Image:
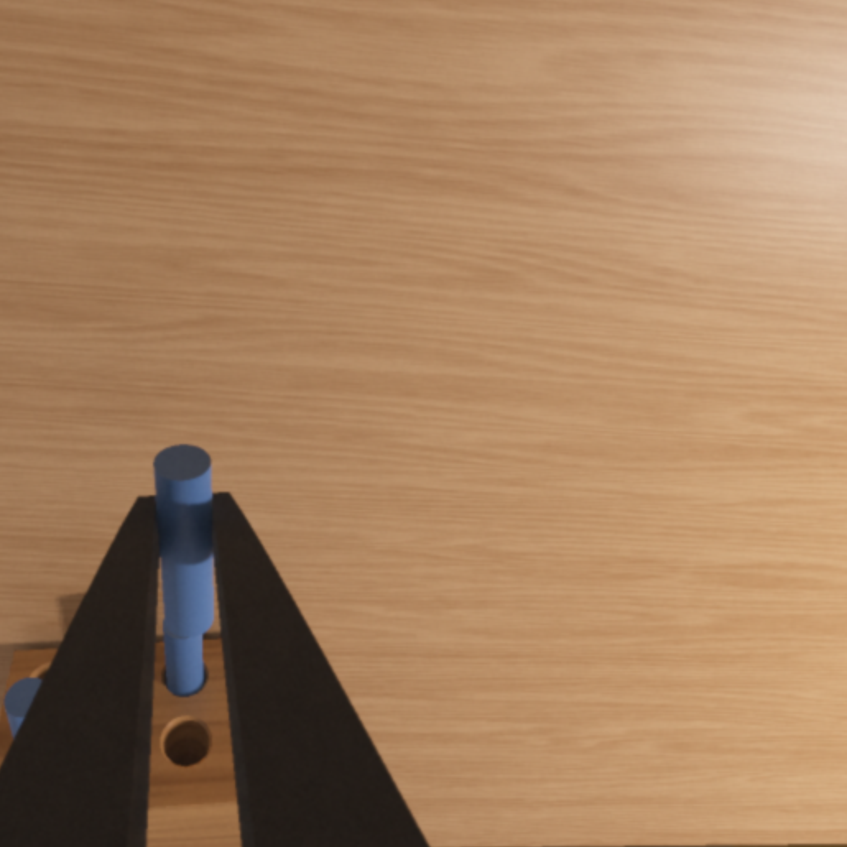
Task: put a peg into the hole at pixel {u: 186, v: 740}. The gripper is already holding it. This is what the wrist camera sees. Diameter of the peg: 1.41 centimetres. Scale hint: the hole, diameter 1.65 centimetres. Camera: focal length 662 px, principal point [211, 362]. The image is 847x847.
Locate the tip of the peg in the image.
[189, 616]

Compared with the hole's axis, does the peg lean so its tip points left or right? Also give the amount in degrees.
0°

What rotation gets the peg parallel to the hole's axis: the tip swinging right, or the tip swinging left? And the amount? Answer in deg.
0°

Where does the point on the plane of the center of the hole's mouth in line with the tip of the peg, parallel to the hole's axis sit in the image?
[195, 765]

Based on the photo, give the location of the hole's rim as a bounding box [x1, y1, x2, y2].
[163, 718, 209, 764]

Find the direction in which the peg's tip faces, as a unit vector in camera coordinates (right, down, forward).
[0.01, 0.87, 0.50]

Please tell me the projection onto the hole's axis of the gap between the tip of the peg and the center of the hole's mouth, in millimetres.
75

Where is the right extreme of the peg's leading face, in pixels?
[213, 614]

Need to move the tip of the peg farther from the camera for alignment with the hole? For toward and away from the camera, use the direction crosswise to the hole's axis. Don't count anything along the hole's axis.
Yes
